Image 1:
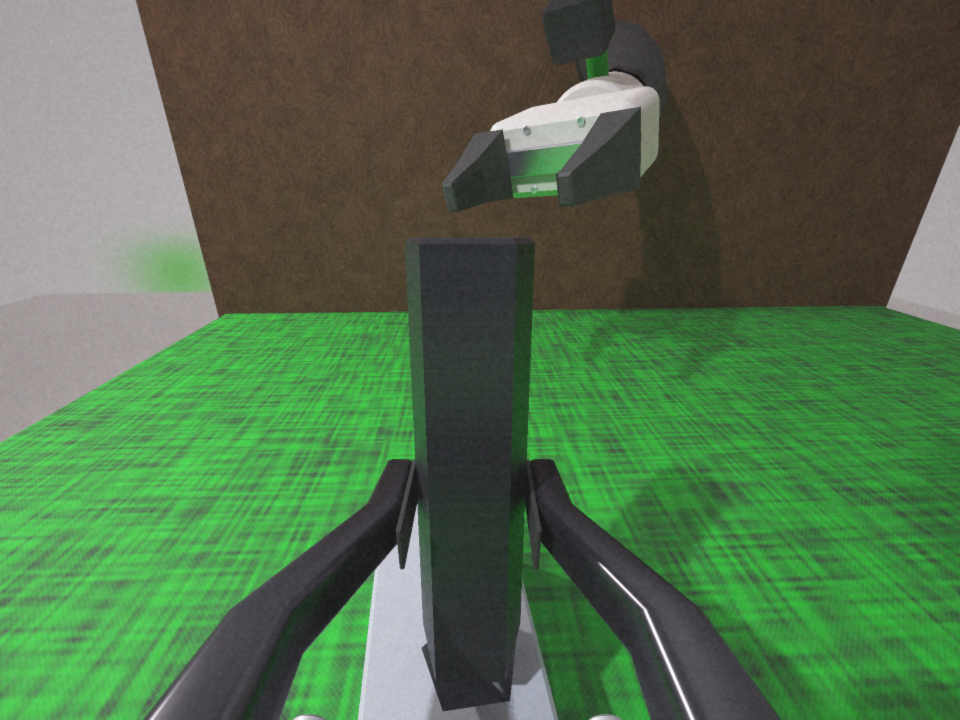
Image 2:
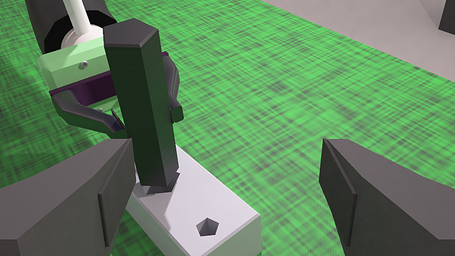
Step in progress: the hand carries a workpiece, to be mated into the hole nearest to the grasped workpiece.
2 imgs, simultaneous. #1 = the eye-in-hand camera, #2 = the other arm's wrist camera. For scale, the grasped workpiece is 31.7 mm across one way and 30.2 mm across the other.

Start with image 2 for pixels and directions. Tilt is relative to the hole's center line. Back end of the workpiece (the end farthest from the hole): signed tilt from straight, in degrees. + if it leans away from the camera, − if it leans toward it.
-7°
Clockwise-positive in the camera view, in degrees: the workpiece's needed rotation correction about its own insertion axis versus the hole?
-8°
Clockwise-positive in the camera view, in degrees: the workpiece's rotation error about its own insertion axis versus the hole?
8°
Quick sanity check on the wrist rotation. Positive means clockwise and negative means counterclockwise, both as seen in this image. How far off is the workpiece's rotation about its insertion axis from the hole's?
8°
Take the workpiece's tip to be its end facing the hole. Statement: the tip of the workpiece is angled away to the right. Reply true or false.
false
